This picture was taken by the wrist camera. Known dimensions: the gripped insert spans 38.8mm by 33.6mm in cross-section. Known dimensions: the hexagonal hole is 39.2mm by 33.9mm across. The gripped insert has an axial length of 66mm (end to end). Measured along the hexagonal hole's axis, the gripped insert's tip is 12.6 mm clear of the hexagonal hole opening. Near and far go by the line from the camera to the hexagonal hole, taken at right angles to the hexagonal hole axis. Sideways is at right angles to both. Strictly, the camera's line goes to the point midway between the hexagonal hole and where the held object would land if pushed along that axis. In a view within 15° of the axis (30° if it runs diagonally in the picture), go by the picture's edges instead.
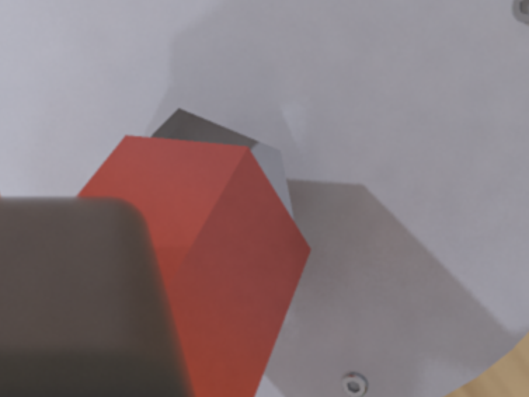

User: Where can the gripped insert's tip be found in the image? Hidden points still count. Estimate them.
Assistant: (194, 229)
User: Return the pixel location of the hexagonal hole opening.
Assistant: (203, 215)
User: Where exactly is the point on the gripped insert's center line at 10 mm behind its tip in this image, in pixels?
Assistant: (174, 264)
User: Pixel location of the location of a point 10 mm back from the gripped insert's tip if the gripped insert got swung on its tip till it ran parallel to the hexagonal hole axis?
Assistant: (165, 250)
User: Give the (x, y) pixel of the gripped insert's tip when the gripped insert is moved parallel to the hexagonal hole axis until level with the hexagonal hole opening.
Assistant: (227, 205)
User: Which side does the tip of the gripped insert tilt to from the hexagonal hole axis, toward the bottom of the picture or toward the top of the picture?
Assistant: Up
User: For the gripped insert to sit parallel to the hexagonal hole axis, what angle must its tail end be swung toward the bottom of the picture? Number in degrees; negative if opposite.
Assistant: -15
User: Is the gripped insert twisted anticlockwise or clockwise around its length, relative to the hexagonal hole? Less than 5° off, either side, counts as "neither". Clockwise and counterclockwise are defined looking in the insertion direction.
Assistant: Anticlockwise
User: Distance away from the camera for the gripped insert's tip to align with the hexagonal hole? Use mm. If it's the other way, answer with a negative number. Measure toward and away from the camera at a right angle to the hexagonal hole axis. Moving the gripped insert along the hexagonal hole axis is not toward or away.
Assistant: 5
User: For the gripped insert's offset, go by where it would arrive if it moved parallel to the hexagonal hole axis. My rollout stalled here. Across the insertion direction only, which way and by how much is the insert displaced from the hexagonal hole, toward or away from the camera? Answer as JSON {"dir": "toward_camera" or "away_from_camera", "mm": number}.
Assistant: {"dir": "toward_camera", "mm": 5}
